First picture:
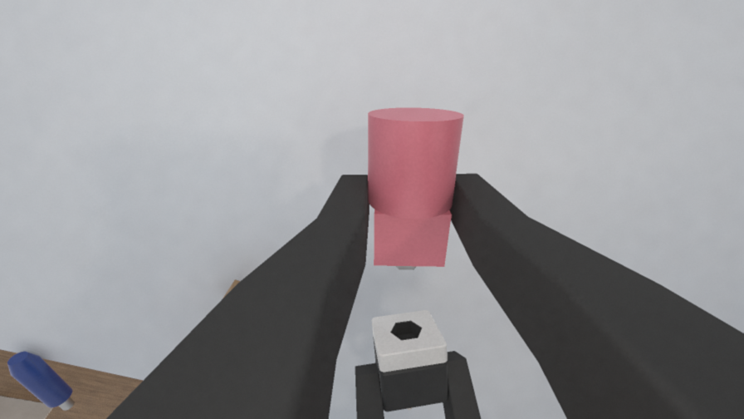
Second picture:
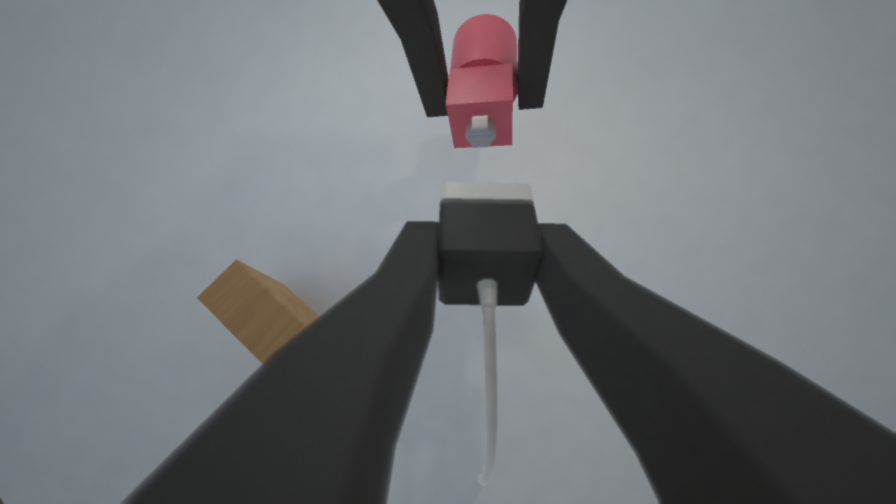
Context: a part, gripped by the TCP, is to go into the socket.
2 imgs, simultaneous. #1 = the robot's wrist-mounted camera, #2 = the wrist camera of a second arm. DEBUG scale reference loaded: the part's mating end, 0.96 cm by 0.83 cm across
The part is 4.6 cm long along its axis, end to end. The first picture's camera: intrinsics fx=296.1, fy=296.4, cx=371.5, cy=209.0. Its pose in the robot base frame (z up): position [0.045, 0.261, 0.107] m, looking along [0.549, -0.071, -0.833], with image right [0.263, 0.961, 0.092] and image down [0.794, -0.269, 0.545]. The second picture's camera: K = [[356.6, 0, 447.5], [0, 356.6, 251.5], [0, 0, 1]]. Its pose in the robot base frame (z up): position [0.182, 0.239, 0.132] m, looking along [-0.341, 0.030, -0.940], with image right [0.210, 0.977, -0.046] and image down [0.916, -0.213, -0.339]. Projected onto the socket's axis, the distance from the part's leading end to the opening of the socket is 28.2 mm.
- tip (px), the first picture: (405, 262)
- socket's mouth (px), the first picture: (406, 330)
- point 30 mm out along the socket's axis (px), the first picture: (401, 251)
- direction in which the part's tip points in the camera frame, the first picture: [0.00, 0.90, 0.44]
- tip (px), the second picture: (480, 138)
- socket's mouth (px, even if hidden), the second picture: (482, 212)
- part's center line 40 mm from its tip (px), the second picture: (484, 56)
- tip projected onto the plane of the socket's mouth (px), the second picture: (484, 199)
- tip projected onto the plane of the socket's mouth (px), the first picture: (409, 338)
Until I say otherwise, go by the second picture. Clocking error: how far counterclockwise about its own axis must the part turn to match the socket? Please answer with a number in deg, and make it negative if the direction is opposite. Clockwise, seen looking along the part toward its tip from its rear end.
8.4
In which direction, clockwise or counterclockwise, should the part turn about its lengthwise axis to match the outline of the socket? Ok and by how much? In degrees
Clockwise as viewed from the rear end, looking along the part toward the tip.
counterclockwise, 8.4 degrees
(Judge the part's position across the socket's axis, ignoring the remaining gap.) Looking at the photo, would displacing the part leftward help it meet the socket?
Yes
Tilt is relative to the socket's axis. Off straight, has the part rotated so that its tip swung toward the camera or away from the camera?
Away from the camera
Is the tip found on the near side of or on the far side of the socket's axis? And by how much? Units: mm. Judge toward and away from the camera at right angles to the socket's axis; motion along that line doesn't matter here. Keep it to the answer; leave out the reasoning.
near side, 4.6 mm
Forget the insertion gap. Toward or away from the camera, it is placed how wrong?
Too much toward the camera
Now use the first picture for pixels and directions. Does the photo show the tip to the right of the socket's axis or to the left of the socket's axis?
right
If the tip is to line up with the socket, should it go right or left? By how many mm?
left, 1.0 mm
